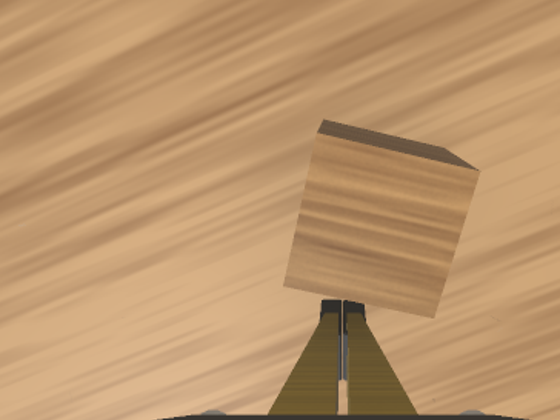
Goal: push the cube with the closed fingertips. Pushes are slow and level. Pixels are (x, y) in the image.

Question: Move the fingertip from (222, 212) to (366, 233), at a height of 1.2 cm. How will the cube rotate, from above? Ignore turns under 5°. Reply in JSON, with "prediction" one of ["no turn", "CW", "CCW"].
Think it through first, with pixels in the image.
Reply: In the image, it goes mostly right.
The center of mass is at (373, 208). Projected to the push's height, it's at (371, 203).
The push's line passes below the center of mass.
Pushing right, below the center of mass, turns it counterclockwise.
Answer: {"prediction": "CCW"}
